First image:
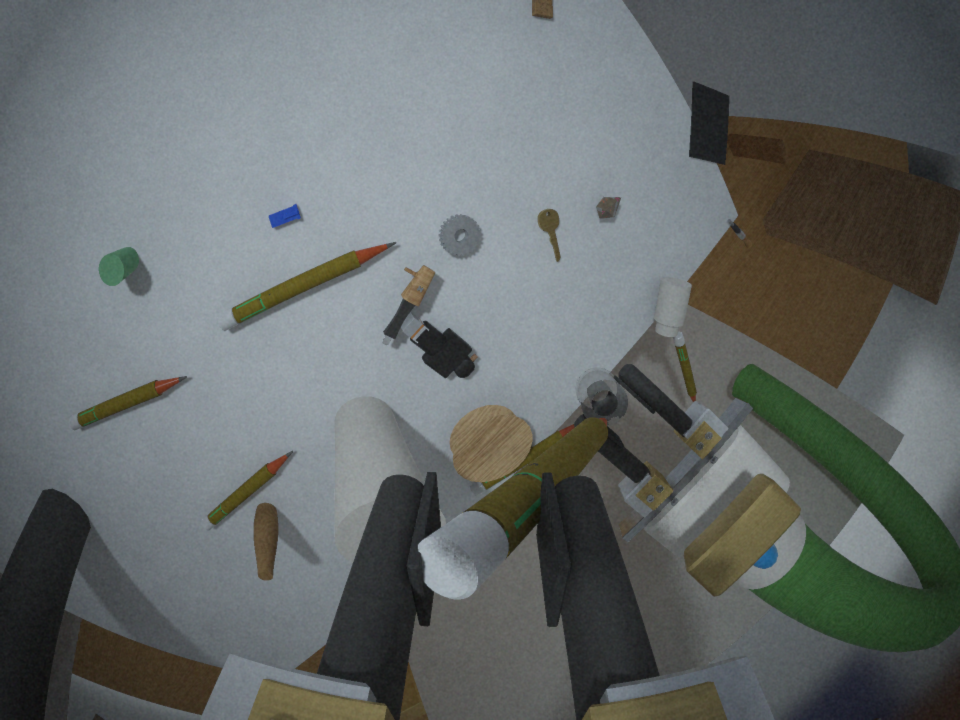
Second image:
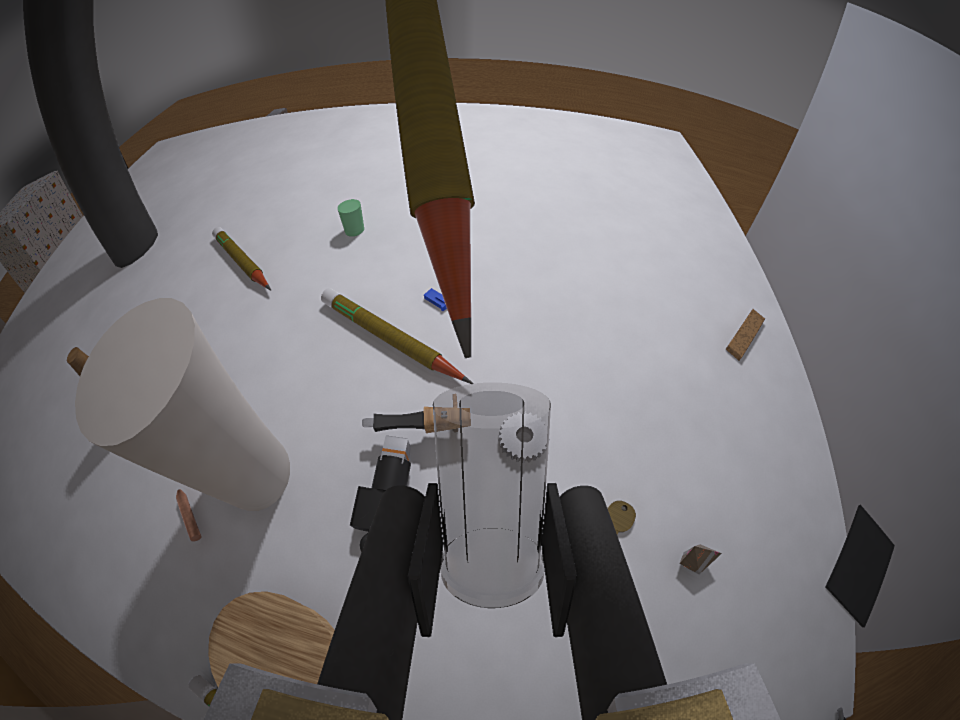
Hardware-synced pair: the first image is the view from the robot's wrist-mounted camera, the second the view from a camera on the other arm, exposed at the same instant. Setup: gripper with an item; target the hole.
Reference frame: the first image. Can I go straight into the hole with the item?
Not yet. Tilt the item's rear end 17 deg right, pivoting on its leading end. Shift the item 6 mm up in the image. Then push it straight in.
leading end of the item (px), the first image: [606, 418]
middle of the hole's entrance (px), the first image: [604, 403]
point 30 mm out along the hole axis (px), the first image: [611, 416]
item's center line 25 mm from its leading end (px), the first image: [595, 430]
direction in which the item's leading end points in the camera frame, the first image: [0.45, -0.05, 0.89]
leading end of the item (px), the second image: [468, 357]
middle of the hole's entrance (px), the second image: [491, 402]
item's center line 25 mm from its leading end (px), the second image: [446, 229]
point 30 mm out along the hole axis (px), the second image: [491, 252]
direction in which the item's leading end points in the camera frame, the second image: [0.17, 0.98, 0.05]
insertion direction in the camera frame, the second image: [0.01, 0.96, 0.28]
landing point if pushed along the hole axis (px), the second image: [469, 409]
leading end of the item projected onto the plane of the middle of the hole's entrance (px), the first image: [604, 414]
